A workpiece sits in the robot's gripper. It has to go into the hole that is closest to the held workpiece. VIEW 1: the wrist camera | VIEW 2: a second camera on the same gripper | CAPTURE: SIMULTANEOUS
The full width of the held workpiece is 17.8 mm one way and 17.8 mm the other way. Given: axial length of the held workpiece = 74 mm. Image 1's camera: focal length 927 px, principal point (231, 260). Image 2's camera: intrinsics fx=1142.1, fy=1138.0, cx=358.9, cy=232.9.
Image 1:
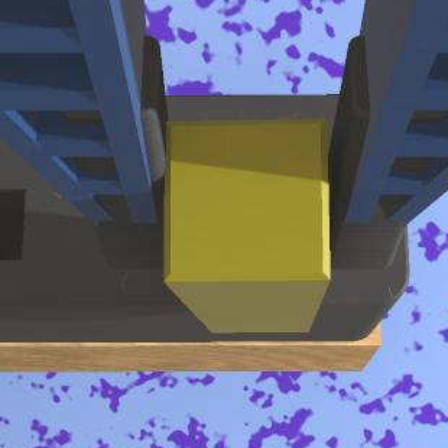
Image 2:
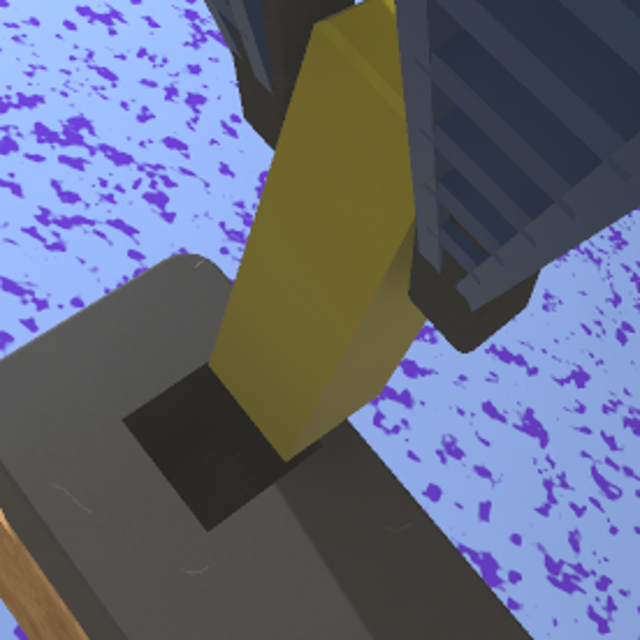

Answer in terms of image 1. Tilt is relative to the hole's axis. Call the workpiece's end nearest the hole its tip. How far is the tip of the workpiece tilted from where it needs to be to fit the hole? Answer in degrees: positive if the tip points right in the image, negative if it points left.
+2°

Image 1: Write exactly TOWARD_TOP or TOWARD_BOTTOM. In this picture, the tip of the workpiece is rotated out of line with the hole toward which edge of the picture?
TOWARD_TOP

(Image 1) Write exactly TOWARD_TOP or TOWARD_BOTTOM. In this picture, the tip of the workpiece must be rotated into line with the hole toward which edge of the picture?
TOWARD_BOTTOM

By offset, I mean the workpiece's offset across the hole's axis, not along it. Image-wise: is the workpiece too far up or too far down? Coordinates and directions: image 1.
Too far down
